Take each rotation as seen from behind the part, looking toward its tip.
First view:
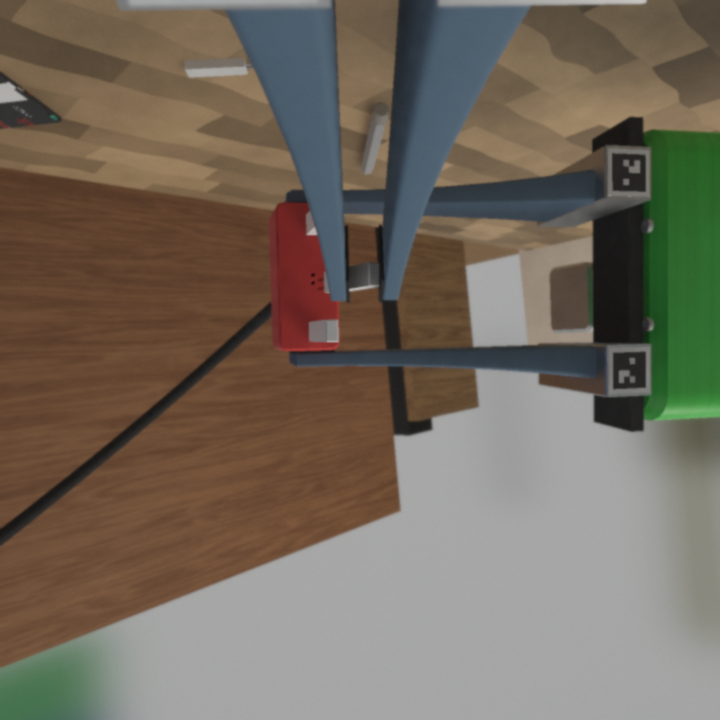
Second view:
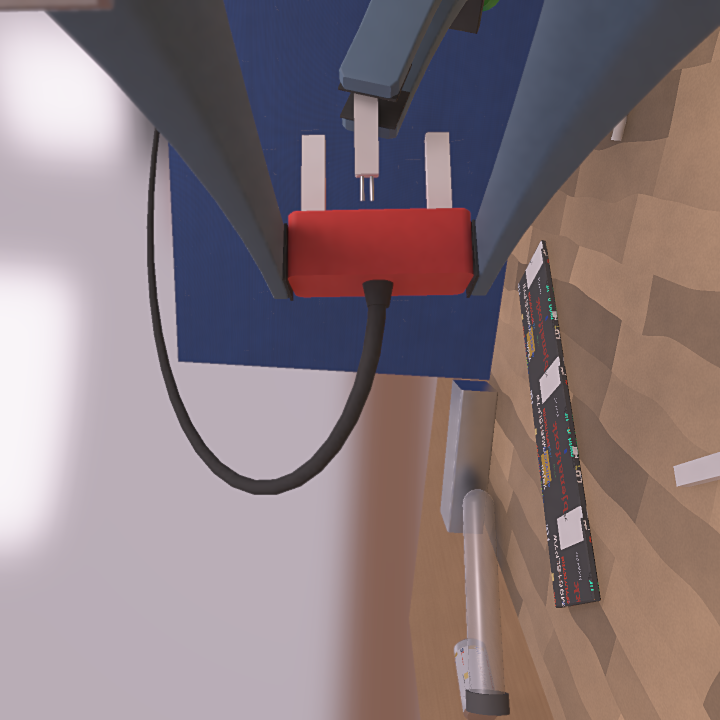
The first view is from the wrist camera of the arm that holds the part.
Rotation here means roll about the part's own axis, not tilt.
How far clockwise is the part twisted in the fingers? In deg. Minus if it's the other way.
0
